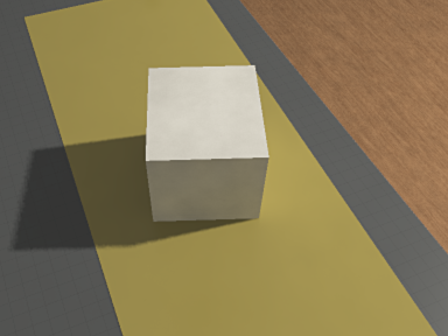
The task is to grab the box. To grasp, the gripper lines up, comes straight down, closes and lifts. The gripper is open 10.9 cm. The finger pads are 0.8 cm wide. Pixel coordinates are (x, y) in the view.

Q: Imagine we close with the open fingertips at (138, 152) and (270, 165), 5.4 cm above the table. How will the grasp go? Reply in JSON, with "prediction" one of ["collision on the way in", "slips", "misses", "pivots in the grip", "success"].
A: {"prediction": "success"}
